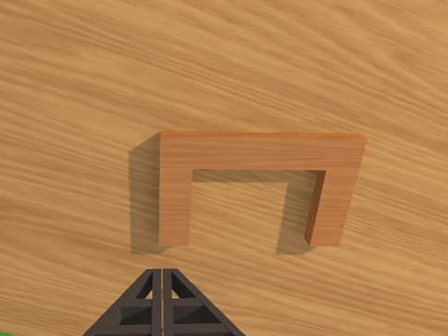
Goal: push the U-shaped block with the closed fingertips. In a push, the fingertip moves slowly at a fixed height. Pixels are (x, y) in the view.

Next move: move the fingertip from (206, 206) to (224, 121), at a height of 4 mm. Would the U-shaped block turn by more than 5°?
Yes.
